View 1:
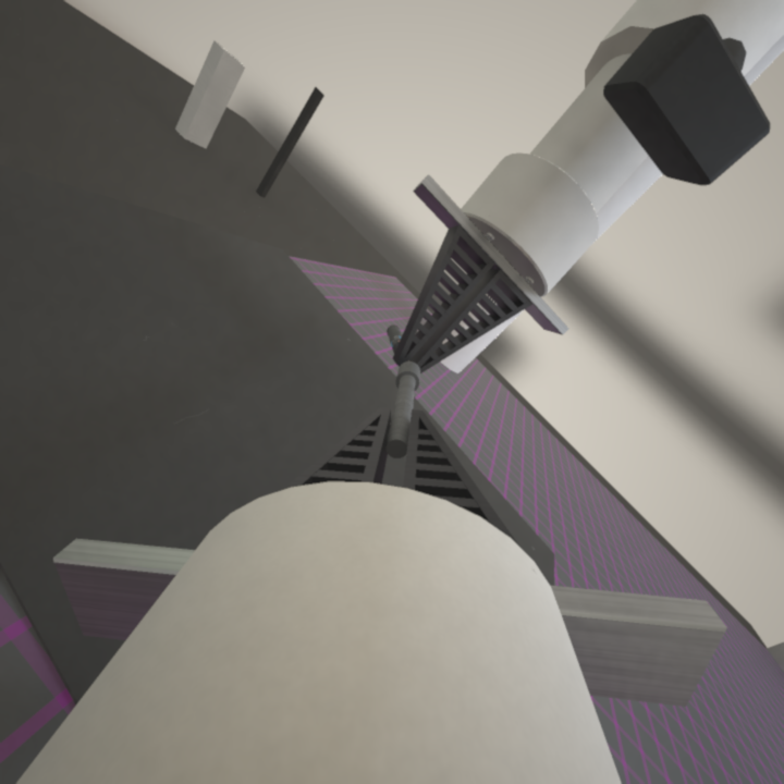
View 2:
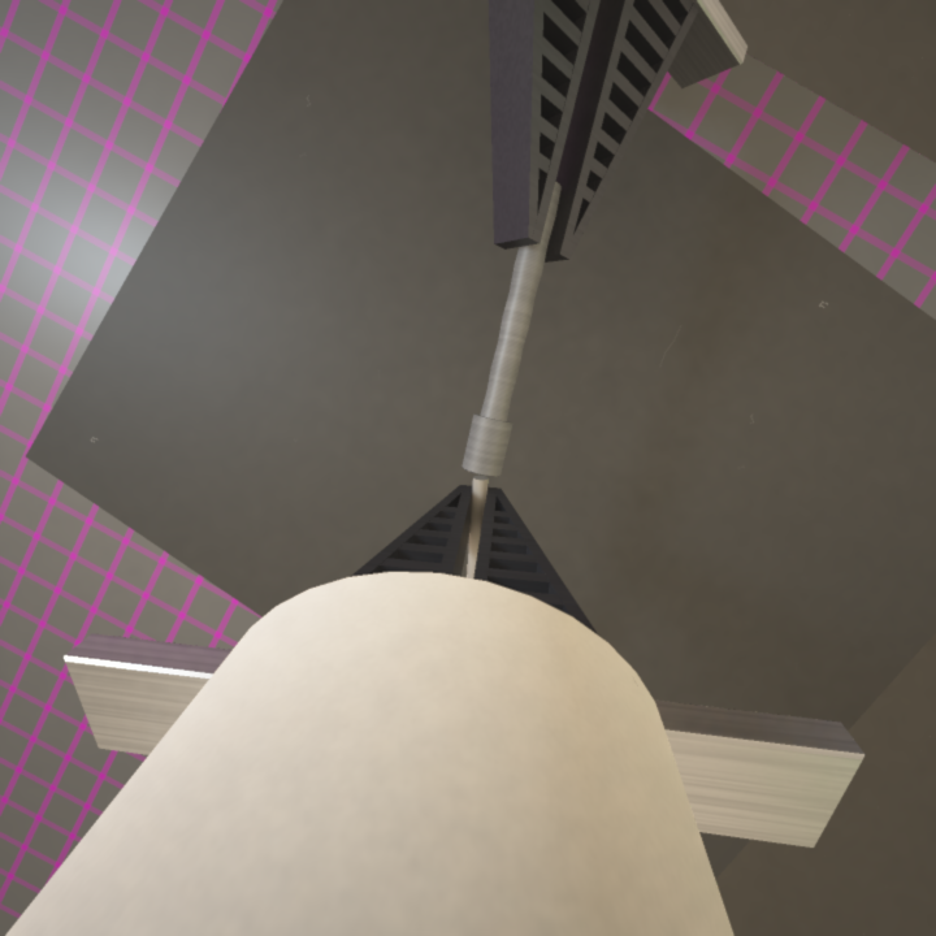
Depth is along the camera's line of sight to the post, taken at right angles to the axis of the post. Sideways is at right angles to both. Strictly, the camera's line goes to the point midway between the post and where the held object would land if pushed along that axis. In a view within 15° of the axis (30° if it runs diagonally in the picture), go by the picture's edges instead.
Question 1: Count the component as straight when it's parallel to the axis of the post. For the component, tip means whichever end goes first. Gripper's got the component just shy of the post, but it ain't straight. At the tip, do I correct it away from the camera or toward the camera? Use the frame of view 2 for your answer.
Away
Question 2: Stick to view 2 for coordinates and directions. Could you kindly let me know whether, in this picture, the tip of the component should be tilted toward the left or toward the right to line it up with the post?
The tip should be tilted toward the right.
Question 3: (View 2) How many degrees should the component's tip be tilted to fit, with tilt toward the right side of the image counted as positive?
9°
